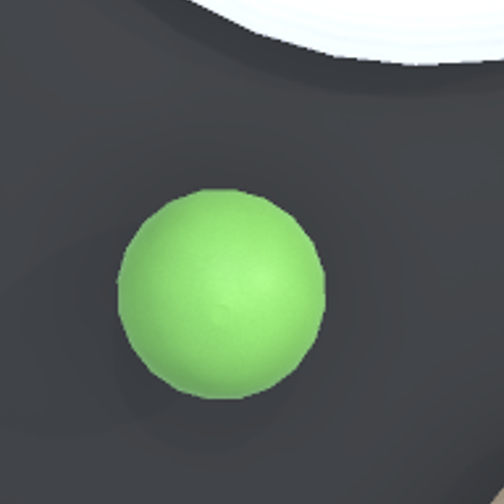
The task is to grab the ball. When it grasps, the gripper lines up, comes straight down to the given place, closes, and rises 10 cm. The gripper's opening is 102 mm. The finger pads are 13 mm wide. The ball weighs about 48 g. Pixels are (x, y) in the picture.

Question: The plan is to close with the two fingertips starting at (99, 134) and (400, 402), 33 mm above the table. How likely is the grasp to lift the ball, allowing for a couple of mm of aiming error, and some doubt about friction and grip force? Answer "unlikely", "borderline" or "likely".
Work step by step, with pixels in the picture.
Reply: Way in: clear.
The fingers overlap it by 20 mm from their tips.
Width at the pads: 50 mm
Once gripped, the pads press on it about 15° from head-on.
Weight: about 48 g
Center of mass: (220, 292), 10 mm horizontally from the middle of where it's gripped
The pads can hold that.
Answer: likely
